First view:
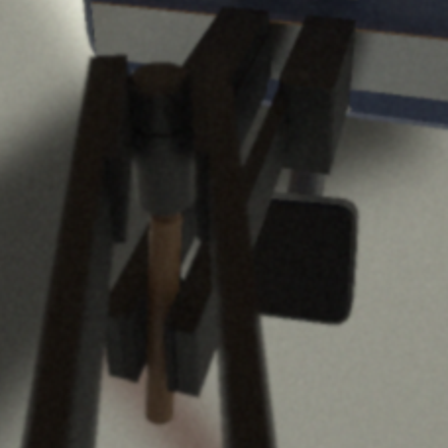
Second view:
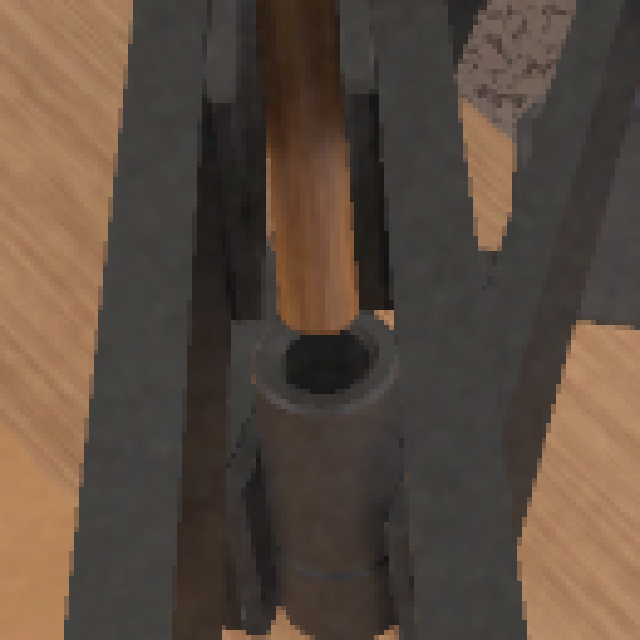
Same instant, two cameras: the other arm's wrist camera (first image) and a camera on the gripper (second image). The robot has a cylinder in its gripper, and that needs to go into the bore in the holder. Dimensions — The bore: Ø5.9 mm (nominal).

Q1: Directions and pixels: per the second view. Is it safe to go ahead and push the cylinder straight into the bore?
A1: Not yet. Tilt the cylinder's tail end 14° to the near side, pivoting on its tip. Then guide it straight in.
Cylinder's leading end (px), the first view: (166, 212)
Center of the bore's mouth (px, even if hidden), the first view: (166, 198)
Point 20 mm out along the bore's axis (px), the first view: (171, 286)
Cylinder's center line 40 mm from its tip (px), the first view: (159, 412)
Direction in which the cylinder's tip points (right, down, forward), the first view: [0.04, -0.97, -0.26]
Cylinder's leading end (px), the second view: (320, 319)
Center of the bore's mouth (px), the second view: (325, 354)
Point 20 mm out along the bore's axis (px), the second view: (303, 117)
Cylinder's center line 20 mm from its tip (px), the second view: (300, 35)
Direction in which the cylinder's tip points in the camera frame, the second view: [0.05, 0.96, 0.29]
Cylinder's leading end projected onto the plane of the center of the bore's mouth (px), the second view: (324, 352)
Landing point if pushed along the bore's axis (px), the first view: (165, 198)
